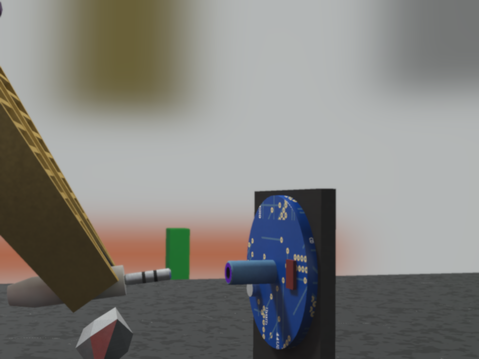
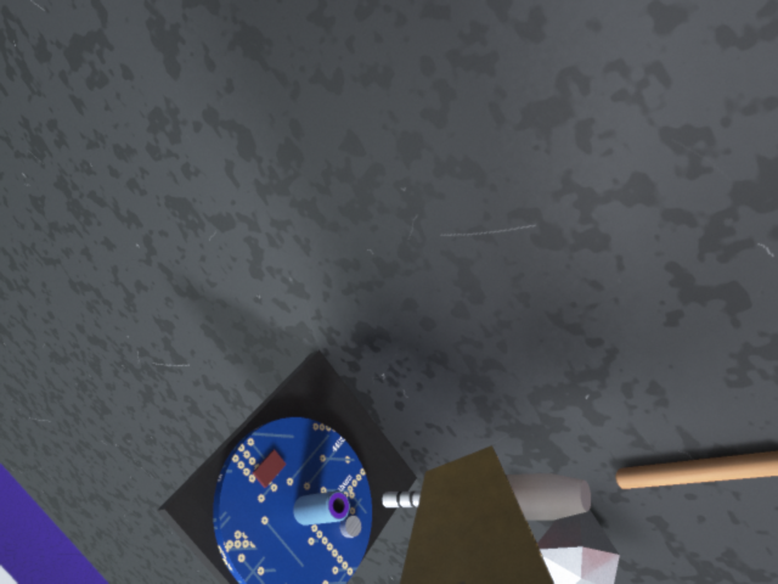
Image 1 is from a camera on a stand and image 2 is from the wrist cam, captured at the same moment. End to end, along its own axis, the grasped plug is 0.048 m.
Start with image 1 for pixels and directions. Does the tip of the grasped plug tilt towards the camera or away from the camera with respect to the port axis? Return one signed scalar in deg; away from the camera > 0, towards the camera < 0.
-14

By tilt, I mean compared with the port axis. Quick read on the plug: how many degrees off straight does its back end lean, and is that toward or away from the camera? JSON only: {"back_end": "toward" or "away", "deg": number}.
{"back_end": "away", "deg": 14}
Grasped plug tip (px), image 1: x=170, y=273
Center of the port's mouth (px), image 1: x=228, y=272
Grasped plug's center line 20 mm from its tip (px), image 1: x=104, y=282
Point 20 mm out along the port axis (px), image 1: x=165, y=274
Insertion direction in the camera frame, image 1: [0.94, 0.02, 0.35]
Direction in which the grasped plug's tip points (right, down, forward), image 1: [0.98, -0.12, 0.13]
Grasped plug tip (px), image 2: x=385, y=499
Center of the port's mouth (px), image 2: x=338, y=505
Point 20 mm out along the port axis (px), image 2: x=390, y=498
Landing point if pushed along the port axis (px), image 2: x=338, y=506
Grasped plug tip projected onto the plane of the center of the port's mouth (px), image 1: x=228, y=272

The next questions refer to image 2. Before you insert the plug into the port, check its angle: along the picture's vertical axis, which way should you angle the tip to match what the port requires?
Down

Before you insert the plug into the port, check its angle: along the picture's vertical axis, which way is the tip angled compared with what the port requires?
Up
